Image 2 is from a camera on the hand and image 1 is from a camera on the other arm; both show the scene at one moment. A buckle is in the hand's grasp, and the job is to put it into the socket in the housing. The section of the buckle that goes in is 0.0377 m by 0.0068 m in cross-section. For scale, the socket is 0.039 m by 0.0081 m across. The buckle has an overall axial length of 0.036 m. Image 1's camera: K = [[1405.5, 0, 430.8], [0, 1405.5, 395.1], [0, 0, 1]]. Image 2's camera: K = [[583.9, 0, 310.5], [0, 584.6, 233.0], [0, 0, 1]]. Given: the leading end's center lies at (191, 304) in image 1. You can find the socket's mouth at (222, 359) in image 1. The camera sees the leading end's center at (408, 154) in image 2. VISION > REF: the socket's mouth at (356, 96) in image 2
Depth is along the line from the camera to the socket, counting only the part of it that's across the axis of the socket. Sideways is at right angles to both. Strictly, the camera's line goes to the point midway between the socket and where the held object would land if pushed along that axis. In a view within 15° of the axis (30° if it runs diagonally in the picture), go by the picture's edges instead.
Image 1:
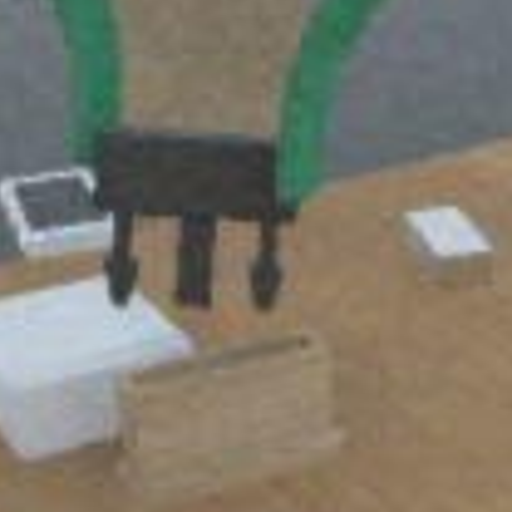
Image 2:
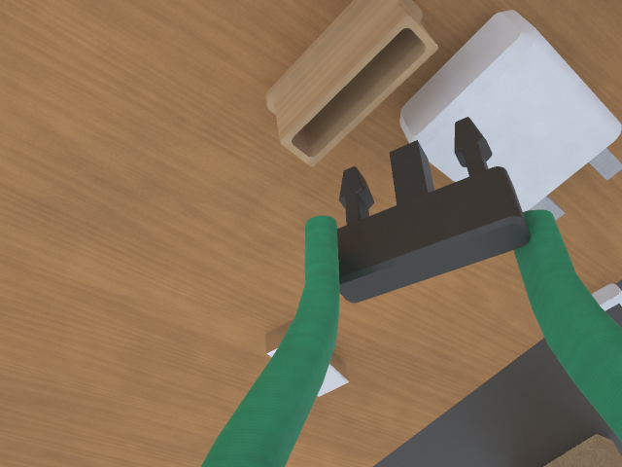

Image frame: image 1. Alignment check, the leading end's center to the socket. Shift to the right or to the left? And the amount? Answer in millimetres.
4.8 mm right
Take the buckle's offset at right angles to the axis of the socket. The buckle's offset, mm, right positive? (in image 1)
-4.8 mm
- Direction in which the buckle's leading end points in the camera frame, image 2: [0.00, -0.73, 0.68]
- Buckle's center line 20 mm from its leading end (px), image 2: (418, 210)
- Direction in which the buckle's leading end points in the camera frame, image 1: [-0.12, 0.93, 0.36]
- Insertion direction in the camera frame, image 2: [-0.12, -0.63, 0.77]
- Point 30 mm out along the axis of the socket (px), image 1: (205, 220)
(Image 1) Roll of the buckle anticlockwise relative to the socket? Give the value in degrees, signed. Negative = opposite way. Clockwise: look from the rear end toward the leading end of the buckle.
-15
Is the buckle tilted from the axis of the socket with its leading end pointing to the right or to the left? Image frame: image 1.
Left
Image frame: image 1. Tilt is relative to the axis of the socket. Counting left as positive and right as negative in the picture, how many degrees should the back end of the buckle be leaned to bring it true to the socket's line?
10°
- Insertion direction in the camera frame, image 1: [0.04, 0.89, 0.45]
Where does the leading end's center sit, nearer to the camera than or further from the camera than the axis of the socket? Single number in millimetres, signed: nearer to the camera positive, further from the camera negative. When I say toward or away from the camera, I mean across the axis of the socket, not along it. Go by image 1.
-18.2
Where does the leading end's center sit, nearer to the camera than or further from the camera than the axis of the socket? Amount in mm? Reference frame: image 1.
18.2 mm further
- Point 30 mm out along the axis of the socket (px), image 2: (383, 164)
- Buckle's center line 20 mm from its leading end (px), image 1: (197, 213)
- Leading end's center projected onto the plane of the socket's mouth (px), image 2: (403, 142)
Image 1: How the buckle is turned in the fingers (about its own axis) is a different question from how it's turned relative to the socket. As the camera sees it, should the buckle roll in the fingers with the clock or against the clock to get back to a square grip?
with the clock
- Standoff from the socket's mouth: 5.5 mm
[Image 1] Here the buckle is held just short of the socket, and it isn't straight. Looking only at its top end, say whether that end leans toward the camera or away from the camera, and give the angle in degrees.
Away from the camera, 3°
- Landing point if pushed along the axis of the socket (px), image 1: (194, 327)
